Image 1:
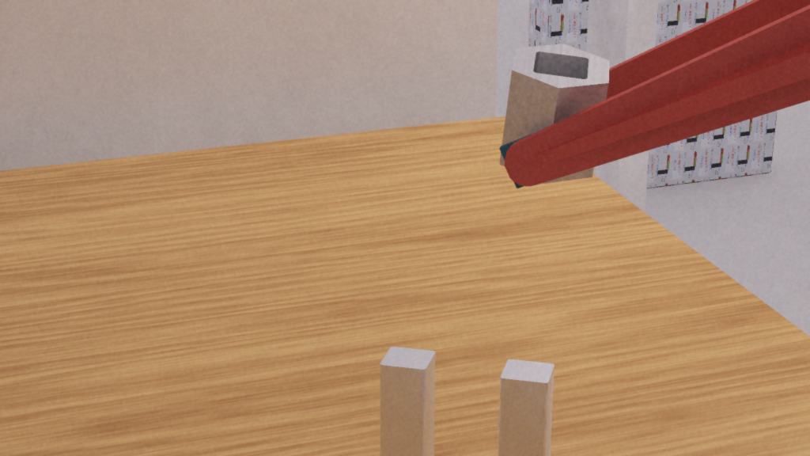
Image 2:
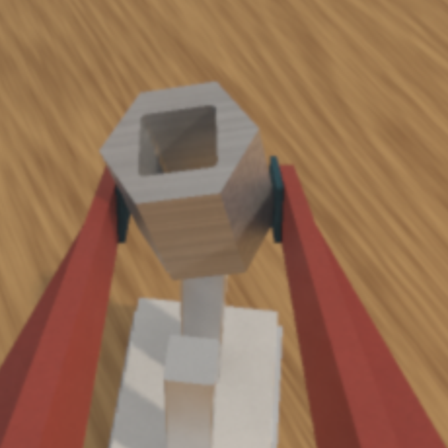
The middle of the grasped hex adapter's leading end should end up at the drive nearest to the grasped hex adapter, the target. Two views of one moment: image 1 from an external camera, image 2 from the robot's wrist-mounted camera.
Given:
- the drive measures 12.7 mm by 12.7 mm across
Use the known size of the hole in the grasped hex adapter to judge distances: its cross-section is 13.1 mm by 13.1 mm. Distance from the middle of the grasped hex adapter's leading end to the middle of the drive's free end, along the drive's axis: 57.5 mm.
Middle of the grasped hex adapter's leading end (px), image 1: [546, 159]
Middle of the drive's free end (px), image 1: [527, 370]
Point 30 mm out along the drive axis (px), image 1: [531, 264]
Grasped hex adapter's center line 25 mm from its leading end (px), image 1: [560, 69]
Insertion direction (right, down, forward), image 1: [-0.01, 0.95, 0.32]
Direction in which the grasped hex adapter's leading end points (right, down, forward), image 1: [-0.08, 0.85, 0.52]
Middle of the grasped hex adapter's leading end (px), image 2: [208, 223]
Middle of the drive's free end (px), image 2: [191, 359]
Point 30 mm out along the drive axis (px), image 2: [192, 292]
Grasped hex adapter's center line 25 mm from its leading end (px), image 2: [179, 143]
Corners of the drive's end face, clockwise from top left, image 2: [169, 334], [219, 339], [214, 385], [162, 379]
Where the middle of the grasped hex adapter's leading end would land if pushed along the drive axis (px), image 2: [203, 369]
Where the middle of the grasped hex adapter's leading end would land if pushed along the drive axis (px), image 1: [538, 367]

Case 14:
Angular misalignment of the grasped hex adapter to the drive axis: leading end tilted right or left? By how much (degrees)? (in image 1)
Left, 6°

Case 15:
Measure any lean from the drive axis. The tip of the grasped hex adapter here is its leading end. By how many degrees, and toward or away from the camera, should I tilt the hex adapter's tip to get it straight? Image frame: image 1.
13 degrees, toward the camera.

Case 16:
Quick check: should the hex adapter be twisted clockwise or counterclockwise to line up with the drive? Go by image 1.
clockwise

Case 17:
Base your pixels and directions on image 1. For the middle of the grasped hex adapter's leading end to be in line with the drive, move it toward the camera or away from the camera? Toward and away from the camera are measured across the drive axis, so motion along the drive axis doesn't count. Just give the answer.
Toward

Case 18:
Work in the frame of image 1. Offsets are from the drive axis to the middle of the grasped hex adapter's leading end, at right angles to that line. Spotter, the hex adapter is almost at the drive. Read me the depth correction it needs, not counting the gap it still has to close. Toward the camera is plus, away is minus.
+2.8 mm

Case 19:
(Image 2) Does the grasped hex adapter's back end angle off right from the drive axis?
No

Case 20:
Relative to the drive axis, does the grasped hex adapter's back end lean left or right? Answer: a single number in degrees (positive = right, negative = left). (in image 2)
-12
